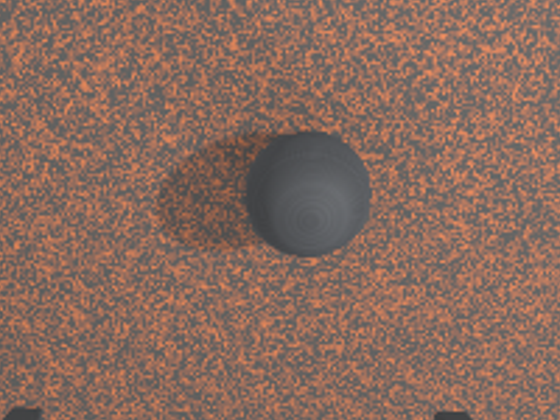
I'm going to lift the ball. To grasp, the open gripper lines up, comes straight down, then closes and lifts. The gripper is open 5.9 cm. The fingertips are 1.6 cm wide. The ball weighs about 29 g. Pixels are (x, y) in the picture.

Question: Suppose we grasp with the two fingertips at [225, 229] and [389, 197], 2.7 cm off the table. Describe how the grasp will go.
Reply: It's held firmly, and lifts cleanly.
